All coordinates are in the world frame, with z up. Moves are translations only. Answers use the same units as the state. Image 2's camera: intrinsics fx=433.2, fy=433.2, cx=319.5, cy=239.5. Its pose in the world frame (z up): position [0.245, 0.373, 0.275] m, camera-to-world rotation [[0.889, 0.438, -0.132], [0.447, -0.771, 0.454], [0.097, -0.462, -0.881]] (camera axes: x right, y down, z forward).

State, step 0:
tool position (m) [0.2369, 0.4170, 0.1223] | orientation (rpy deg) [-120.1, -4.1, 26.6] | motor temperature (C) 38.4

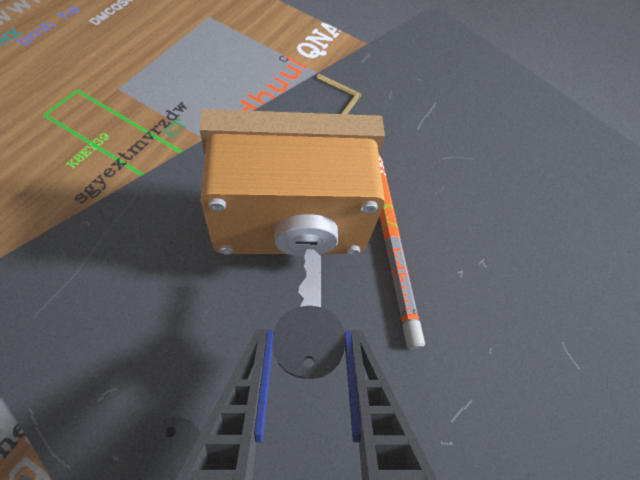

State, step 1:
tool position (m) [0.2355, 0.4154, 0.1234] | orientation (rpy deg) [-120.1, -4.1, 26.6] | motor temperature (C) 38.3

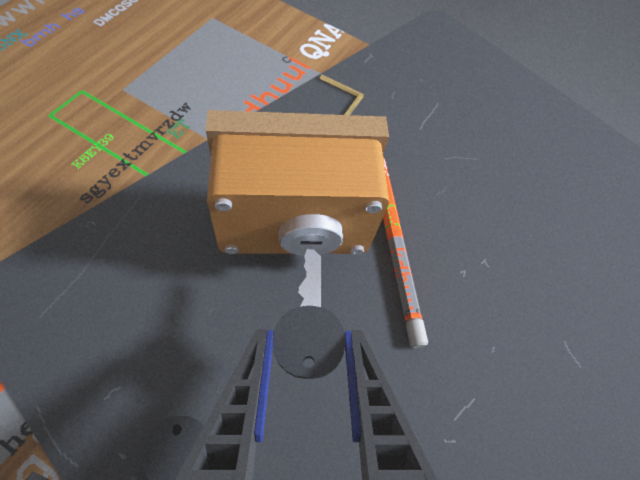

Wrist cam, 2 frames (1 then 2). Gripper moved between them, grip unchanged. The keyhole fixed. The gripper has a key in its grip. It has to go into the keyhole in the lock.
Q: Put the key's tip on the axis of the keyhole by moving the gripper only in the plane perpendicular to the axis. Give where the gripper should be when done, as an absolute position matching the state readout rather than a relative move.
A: [0.2359, 0.4156, 0.1246]
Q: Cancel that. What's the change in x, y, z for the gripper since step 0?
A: [-0.0014, -0.0016, 0.0011]
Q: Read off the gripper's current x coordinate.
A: 0.2355
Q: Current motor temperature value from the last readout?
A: 38.3 C
